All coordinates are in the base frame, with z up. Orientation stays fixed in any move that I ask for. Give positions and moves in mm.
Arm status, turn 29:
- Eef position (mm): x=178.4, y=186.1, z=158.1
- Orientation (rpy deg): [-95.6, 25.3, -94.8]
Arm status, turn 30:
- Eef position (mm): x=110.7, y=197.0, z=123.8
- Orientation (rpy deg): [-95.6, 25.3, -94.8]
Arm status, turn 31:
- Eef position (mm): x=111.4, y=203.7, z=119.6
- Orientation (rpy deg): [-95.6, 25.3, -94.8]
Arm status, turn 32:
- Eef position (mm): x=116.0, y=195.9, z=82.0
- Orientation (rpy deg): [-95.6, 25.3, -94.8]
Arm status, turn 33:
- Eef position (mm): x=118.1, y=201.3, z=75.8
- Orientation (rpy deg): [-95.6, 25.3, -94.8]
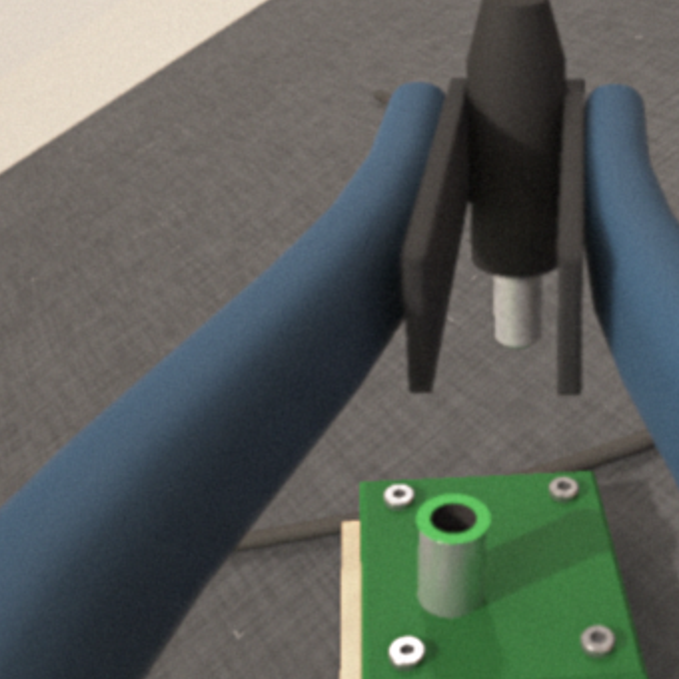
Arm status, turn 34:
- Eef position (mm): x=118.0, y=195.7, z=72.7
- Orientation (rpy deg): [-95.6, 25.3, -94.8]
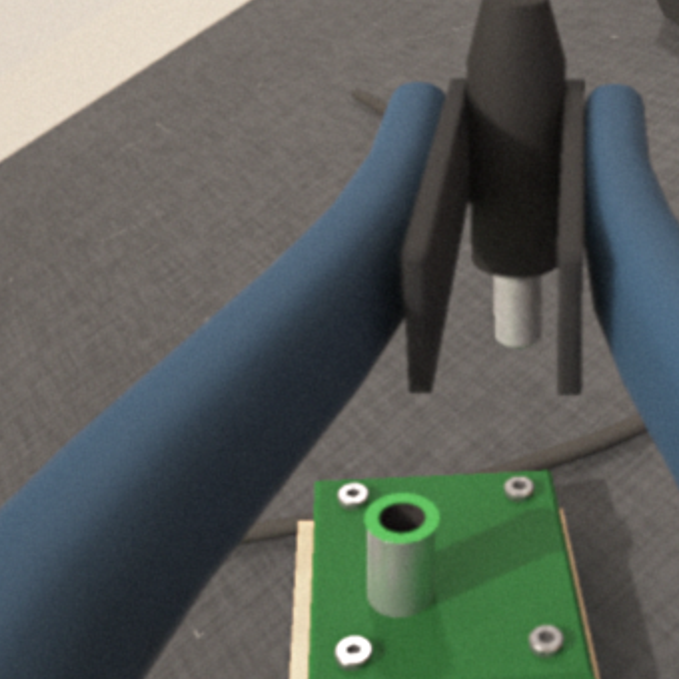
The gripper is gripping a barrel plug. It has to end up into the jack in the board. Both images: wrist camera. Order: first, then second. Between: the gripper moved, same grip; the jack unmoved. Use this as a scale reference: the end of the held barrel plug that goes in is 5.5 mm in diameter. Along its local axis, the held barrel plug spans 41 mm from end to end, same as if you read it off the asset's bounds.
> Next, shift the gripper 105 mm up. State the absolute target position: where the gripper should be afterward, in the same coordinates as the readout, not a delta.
x=118.0, y=195.7, z=177.7
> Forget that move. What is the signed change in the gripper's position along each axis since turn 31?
x=6.6, y=-8.0, z=-46.9
